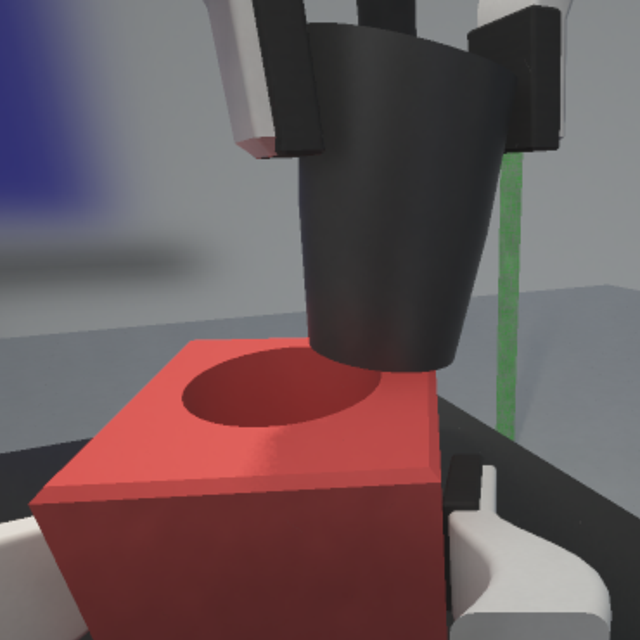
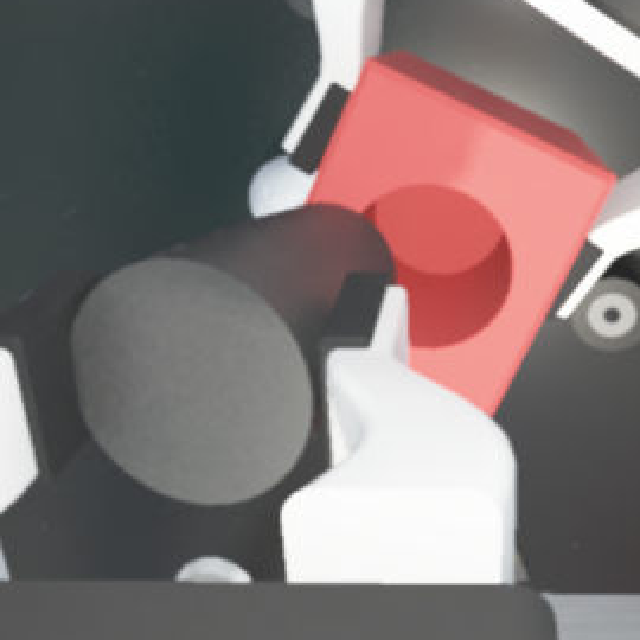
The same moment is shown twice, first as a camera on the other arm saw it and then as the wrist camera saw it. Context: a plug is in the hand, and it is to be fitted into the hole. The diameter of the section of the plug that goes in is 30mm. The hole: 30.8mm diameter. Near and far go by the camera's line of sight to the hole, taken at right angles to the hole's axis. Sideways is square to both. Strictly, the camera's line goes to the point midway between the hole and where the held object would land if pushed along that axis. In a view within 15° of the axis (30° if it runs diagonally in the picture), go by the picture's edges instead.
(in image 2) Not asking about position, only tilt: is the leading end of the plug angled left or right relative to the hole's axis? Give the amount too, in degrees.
10° right

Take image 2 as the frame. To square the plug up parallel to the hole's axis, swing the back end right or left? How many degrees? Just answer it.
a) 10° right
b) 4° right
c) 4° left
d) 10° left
a

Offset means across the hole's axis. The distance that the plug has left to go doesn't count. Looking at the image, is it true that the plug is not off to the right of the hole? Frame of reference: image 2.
Yes

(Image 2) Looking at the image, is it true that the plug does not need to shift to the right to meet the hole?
No

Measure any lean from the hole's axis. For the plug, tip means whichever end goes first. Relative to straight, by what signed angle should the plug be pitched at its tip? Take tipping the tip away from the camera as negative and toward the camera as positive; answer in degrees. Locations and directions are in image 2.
-5°

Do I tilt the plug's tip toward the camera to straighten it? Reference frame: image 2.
No.
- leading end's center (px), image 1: (383, 347)
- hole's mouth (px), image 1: (286, 380)
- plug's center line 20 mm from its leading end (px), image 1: (395, 231)
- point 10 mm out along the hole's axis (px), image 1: (275, 322)
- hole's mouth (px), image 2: (427, 268)
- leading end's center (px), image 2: (328, 272)
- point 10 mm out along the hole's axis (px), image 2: (422, 286)
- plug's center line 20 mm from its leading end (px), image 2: (277, 312)
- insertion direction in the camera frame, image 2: [0.01, -0.23, 0.97]
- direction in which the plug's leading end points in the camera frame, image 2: [0.20, -0.23, 0.95]
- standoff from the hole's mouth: 2.5 mm
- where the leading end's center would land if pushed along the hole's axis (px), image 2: (330, 267)
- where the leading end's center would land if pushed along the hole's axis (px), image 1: (384, 360)

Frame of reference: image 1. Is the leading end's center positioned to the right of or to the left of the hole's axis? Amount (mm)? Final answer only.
16.6 mm right

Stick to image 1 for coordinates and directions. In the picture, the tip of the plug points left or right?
left

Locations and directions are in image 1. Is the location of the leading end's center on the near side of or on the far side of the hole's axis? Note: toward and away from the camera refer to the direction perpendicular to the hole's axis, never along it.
far side

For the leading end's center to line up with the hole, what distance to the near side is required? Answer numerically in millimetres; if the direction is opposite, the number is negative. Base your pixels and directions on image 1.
4.4
